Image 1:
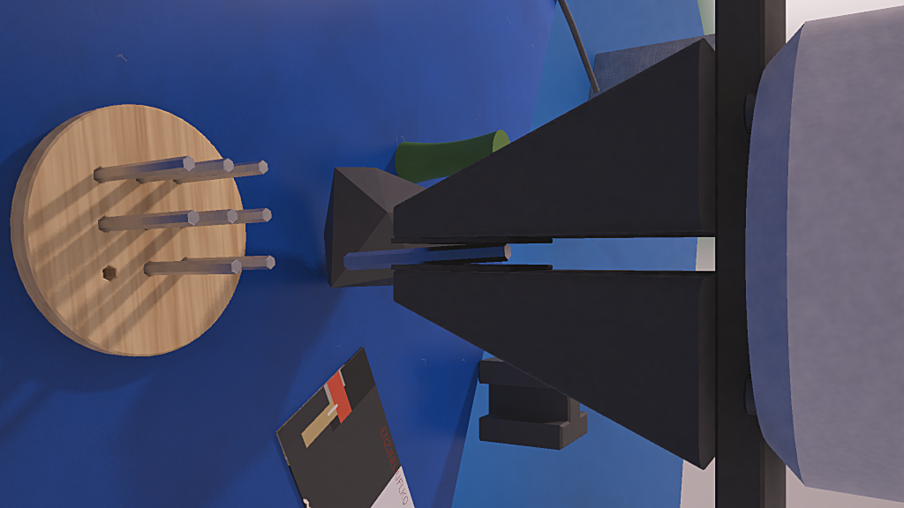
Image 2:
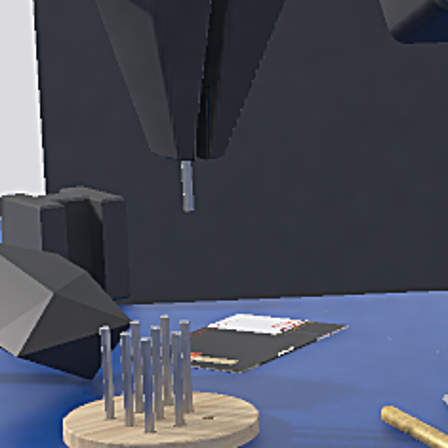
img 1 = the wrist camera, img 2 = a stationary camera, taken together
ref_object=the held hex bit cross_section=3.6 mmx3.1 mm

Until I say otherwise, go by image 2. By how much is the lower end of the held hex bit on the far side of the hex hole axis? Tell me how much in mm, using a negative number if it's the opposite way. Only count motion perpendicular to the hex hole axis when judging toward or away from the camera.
3.1

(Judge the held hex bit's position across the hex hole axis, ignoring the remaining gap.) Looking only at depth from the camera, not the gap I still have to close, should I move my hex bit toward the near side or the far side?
Toward the near side.

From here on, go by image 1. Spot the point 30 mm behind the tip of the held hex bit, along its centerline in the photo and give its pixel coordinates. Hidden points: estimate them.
[478, 253]

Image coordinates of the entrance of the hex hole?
[110, 273]

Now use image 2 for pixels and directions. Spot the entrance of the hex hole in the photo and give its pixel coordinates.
[208, 417]

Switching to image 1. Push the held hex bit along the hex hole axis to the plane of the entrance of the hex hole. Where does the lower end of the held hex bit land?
[126, 267]

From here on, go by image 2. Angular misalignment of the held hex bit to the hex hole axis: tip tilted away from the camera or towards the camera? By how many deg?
Away, 1°

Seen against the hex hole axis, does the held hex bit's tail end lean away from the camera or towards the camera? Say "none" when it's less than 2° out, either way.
none

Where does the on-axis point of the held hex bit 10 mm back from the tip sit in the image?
[187, 180]

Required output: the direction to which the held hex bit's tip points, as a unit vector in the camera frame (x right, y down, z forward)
[0.03, 0.96, 0.29]

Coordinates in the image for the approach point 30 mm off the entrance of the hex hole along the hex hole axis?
[205, 331]

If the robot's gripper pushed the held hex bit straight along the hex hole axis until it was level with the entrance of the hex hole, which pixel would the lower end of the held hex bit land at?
[198, 415]

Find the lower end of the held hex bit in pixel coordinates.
[189, 210]

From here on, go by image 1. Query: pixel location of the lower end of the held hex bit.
[347, 261]
